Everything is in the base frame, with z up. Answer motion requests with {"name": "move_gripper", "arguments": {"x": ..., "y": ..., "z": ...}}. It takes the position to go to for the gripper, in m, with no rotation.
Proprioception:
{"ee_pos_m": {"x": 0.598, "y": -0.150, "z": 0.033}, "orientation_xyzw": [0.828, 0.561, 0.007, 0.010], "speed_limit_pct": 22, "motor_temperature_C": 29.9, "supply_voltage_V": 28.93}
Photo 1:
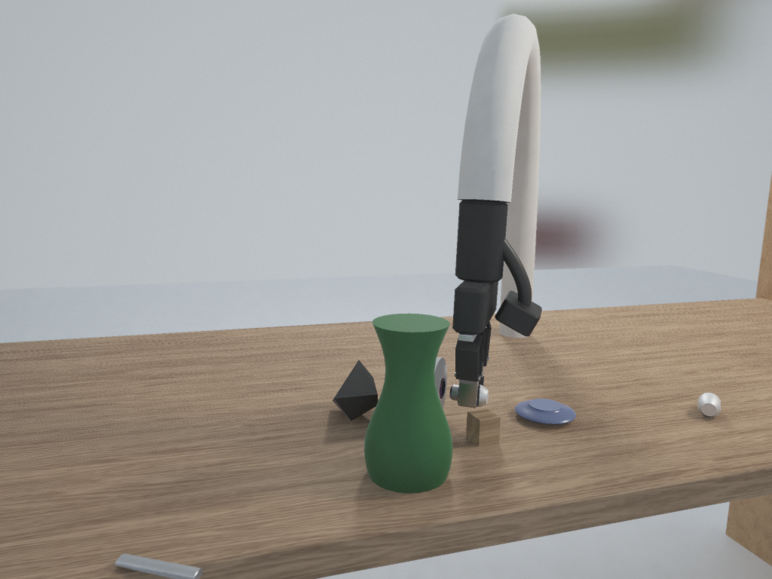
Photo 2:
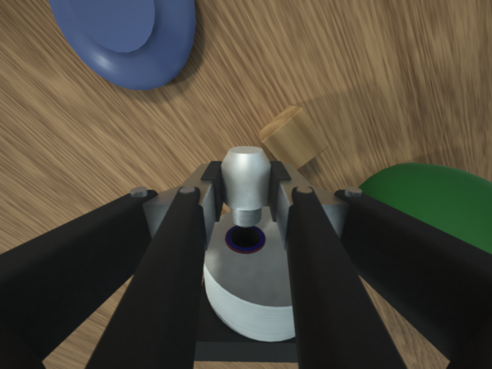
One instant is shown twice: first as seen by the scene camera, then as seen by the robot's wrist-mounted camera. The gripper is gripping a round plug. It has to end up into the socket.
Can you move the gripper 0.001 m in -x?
{"name": "move_gripper", "arguments": {"x": 0.597, "y": -0.150, "z": 0.033}}
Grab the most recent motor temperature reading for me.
29.9 C
